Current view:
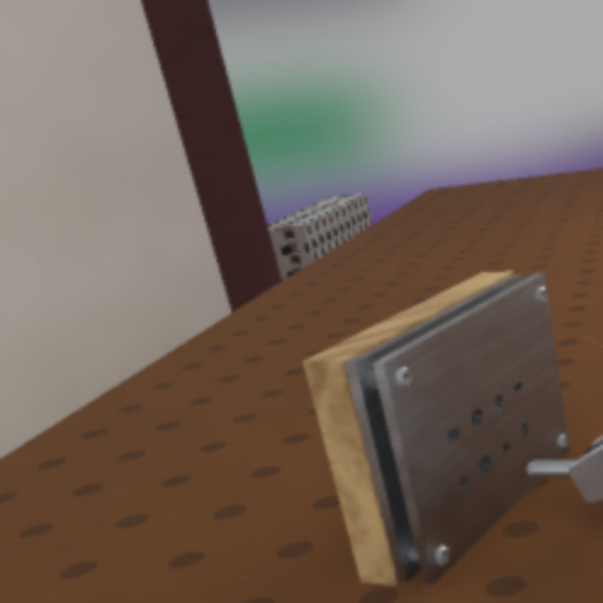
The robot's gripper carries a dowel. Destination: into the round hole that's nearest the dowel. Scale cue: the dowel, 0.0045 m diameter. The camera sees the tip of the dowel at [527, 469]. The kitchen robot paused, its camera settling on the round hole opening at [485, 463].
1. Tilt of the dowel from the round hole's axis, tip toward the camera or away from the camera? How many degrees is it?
Hard to tell from this view: probably between 20° toward and 8° away. A closer look or another angle would help.

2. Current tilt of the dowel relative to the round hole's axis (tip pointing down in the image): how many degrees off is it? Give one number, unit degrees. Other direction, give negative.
2
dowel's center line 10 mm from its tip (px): [562, 469]
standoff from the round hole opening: 13 mm
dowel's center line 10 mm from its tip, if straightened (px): [560, 470]
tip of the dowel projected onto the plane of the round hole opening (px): [486, 467]
